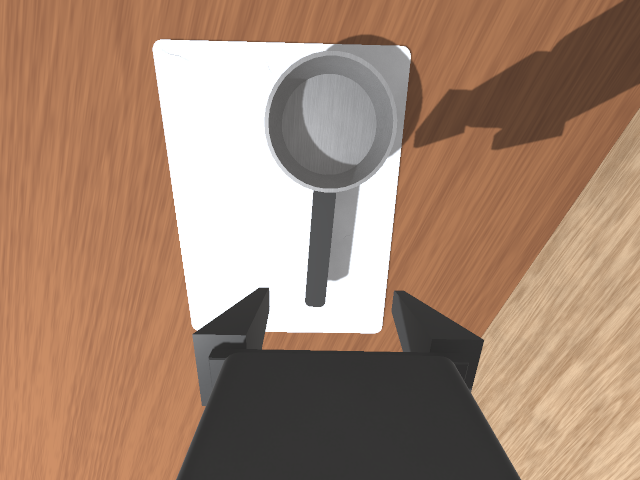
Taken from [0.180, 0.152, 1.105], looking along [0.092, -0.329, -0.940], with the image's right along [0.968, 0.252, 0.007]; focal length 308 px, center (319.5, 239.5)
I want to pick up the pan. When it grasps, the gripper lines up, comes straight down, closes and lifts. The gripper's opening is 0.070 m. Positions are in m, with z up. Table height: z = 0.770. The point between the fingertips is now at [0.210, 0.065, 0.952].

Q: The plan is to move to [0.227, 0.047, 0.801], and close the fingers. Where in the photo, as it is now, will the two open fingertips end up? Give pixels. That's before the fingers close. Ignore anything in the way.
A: [303, 242] and [369, 244]

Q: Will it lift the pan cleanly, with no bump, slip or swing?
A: No.
